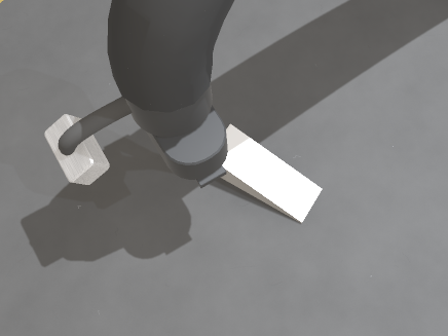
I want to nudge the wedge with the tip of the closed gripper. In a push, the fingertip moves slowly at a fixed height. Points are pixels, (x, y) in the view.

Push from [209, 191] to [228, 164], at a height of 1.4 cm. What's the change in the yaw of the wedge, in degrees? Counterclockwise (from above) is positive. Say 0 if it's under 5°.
-15

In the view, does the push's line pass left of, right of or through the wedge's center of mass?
Left of it

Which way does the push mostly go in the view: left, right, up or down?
up
